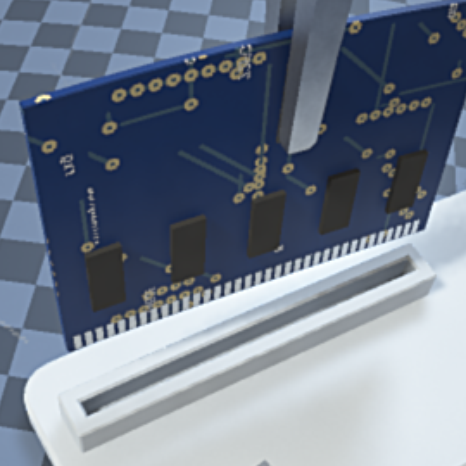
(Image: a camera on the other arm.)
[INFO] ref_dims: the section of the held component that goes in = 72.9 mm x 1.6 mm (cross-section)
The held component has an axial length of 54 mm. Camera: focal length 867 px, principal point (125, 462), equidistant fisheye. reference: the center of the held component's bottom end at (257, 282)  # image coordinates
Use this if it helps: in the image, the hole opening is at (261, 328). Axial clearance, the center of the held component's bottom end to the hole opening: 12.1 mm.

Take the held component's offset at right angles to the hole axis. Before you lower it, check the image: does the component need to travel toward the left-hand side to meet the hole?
No
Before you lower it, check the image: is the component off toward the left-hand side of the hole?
Yes
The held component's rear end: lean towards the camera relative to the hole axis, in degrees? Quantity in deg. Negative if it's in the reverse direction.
-2
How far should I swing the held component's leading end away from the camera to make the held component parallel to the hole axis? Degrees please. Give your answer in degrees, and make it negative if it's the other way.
+2
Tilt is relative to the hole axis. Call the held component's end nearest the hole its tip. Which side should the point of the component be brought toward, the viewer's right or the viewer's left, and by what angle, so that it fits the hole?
The viewer's left, 2°
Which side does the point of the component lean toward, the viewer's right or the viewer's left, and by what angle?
The viewer's right, 2°
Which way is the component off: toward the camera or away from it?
Away from the camera, 1.6 mm.
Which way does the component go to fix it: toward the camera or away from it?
Toward the camera, 1.6 mm.
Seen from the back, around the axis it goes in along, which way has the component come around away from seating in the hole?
Clockwise
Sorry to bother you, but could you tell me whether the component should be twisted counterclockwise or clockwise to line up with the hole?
Counterclockwise
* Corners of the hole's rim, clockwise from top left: (80, 400), (408, 257), (417, 268), (87, 414)
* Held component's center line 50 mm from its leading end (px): (281, 57)
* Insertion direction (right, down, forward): [0.02, 0.42, 0.91]
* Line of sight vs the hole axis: 34°
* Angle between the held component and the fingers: 3°
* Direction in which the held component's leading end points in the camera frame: [0.05, 0.45, 0.89]
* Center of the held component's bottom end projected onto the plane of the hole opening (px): (250, 319)
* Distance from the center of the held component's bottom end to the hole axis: 2.8 mm
